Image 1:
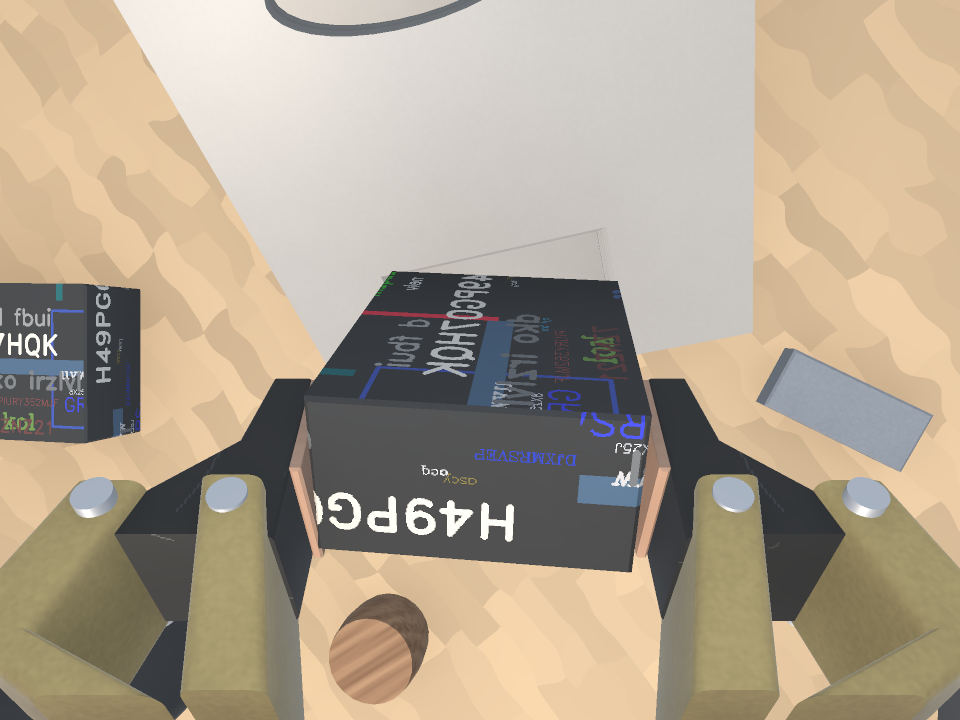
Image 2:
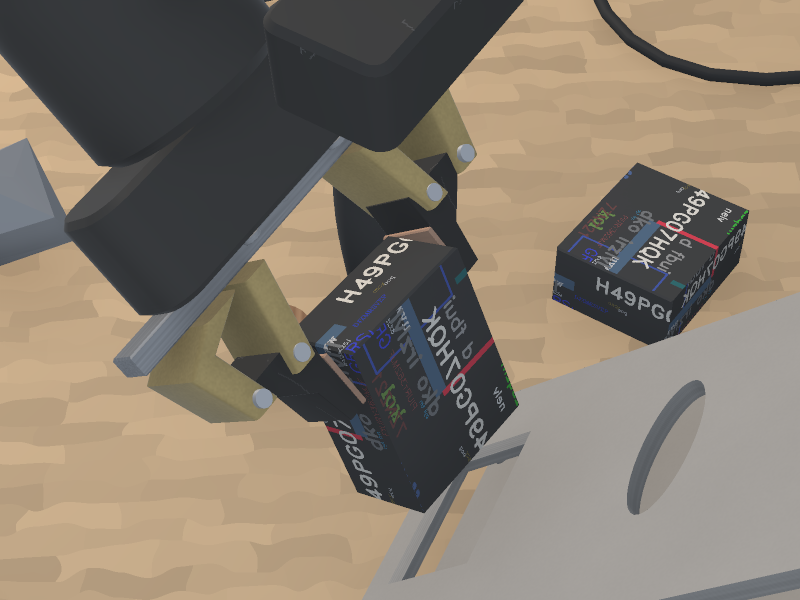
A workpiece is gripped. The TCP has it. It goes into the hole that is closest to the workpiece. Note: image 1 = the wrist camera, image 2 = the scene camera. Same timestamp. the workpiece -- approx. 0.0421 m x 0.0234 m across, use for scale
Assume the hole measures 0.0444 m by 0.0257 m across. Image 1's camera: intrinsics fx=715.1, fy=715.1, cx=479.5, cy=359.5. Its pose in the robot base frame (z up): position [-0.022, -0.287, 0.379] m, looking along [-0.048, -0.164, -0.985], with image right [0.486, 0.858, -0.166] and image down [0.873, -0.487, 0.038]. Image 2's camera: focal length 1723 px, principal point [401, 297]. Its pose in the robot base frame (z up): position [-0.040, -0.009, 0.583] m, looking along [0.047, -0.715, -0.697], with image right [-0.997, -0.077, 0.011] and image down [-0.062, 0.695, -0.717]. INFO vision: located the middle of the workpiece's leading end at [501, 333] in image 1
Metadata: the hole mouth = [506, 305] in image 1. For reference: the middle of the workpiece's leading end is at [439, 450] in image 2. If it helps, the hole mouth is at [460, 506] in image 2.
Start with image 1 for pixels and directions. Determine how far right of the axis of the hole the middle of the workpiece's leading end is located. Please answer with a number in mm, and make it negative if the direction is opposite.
-1

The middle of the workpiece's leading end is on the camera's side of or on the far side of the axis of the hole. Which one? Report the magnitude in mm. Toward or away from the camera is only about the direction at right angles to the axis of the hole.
10 mm to the camera's side

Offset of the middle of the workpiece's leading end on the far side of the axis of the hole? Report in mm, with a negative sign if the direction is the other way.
-10

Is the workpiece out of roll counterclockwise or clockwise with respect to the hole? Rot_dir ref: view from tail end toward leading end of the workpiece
Clockwise

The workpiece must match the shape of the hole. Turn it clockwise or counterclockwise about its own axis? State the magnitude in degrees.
15 degrees counterclockwise

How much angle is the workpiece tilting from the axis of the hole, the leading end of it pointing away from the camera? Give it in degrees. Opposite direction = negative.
21

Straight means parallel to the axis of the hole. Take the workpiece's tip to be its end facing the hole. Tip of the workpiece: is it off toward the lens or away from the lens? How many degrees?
Away from the lens, 21°

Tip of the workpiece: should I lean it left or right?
Left.

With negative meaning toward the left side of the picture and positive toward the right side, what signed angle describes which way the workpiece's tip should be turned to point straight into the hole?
-5°
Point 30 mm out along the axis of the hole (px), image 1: [512, 405]
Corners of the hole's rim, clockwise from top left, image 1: [392, 281], [598, 236], [613, 326], [429, 363]
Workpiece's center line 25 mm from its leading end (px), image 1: [491, 390]
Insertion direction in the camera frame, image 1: [-0.01, -0.70, 0.71]
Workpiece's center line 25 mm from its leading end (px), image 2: [408, 377]
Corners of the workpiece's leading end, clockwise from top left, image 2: [453, 392], [516, 407], [424, 512], [361, 493]
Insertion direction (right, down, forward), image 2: [0.63, 0.71, 0.32]
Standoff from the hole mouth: 19 mm
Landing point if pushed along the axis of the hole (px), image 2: [485, 500]
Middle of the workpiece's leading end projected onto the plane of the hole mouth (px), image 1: [498, 271]
